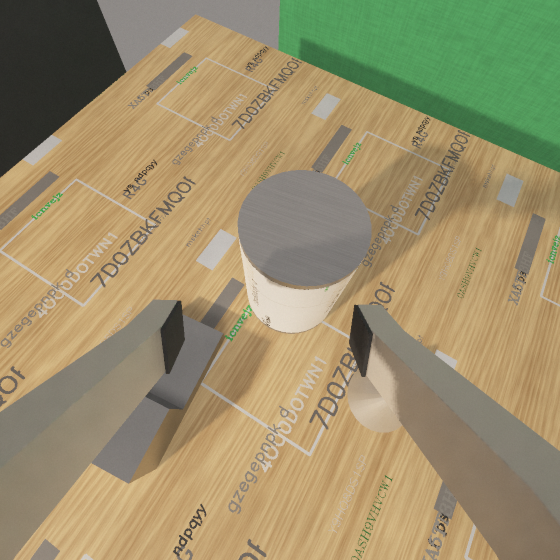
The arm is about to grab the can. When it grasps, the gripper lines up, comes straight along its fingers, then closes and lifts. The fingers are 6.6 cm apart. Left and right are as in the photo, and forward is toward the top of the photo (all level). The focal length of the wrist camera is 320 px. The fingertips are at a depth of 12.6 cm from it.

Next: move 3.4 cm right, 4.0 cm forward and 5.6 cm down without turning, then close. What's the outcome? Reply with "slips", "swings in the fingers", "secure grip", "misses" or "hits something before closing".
hits something before closing

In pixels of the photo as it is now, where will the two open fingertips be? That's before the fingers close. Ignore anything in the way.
[270, 281] and [378, 284]

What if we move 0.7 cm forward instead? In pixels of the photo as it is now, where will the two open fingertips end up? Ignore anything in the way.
[185, 303] and [349, 307]

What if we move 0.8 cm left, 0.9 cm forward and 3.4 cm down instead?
[186, 321] and [318, 324]

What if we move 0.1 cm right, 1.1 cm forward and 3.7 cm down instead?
[205, 318] and [333, 321]

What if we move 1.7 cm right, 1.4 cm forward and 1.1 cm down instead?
[232, 296] and [380, 300]

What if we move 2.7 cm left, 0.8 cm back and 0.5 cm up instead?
[102, 336] and [283, 340]

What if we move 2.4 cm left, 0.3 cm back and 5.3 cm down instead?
[160, 350] and [283, 352]

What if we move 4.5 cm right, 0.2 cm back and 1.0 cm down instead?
[296, 332] and [449, 335]
